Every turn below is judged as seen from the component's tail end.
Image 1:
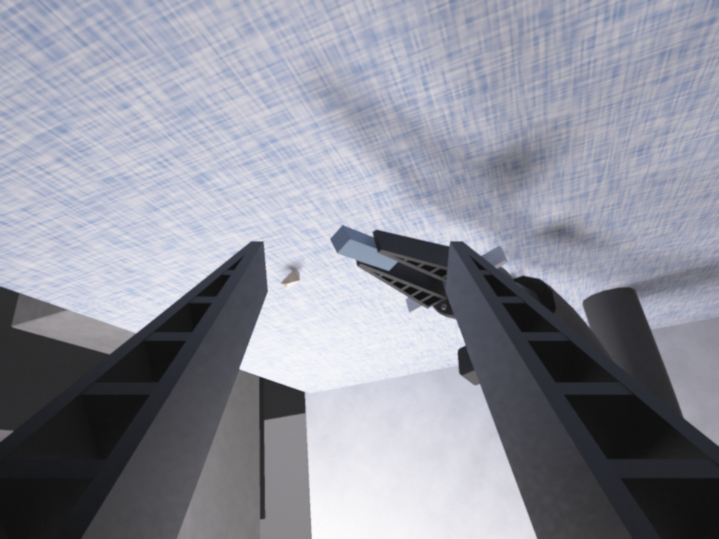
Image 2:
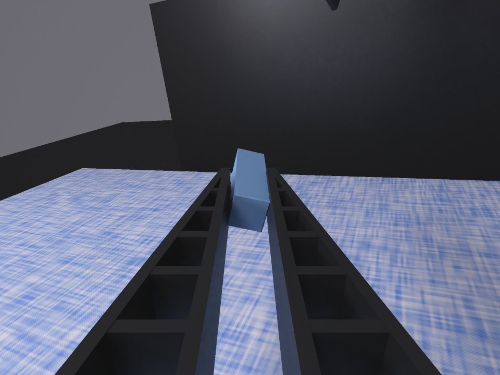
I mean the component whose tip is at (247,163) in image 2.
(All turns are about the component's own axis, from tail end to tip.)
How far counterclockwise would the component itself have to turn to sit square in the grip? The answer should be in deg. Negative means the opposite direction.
13
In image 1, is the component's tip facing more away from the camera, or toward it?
Toward
